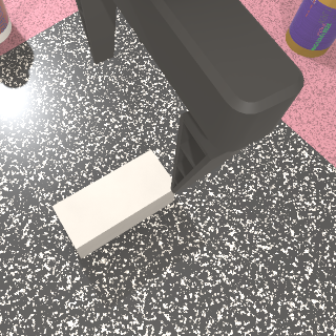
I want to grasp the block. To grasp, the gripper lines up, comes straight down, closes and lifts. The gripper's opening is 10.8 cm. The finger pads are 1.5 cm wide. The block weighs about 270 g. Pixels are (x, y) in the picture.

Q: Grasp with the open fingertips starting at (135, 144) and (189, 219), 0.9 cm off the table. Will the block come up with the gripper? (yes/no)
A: yes
